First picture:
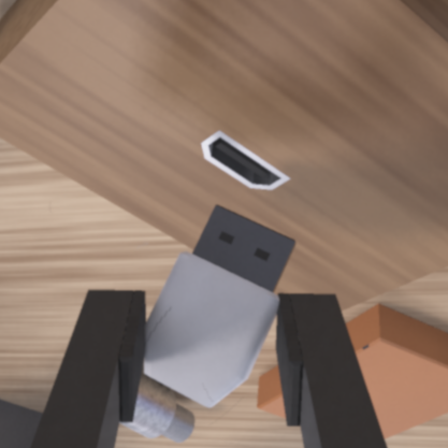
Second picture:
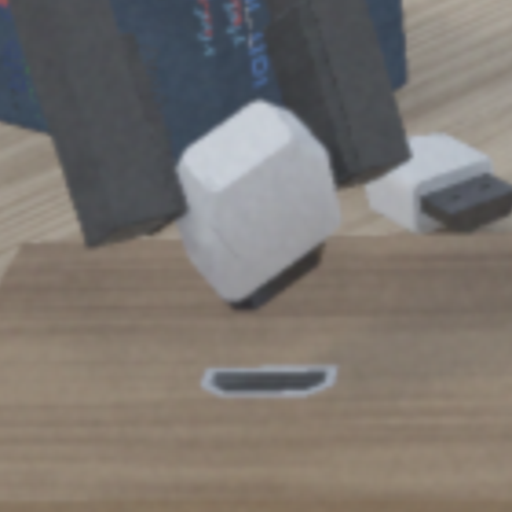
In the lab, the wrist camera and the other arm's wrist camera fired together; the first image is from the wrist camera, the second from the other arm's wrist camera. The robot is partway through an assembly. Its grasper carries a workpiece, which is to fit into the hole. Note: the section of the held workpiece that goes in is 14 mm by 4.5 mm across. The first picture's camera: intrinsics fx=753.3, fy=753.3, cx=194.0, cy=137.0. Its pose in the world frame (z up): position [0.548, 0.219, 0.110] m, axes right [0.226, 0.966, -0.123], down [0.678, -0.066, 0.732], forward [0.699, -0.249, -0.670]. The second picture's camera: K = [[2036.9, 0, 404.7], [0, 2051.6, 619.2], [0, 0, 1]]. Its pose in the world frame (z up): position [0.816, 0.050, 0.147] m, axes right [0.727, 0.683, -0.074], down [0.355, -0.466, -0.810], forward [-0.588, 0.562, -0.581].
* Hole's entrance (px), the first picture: (241, 164)
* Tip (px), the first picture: (256, 224)
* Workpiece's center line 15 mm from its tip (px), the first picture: (216, 309)
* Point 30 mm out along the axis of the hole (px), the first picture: (225, 318)
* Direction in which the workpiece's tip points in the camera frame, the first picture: [0.44, -0.88, 0.19]
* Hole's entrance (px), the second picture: (267, 381)
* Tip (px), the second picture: (277, 276)
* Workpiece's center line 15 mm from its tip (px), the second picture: (257, 211)
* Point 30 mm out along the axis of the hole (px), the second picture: (238, 151)
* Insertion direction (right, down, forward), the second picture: [0.07, 0.81, 0.58]
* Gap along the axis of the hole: 12.9 mm
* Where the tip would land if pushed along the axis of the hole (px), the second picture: (288, 370)
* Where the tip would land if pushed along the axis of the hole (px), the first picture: (261, 163)

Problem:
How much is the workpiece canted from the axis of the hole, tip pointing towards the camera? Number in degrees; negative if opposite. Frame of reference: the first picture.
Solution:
28.8

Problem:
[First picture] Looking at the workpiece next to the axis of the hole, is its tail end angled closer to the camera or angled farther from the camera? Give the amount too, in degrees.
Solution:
28.8° farther

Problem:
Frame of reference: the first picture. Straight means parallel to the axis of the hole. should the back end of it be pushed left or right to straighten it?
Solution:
right

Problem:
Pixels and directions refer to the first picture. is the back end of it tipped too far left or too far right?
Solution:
left

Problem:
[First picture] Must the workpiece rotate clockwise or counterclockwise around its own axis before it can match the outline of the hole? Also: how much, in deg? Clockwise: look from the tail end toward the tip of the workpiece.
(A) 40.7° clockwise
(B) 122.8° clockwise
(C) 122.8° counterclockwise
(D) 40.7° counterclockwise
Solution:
A

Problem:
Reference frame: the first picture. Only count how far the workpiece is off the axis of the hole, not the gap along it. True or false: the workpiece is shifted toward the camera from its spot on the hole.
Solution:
True

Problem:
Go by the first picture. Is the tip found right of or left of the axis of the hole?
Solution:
Right

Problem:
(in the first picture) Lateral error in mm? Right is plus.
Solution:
3.4 mm
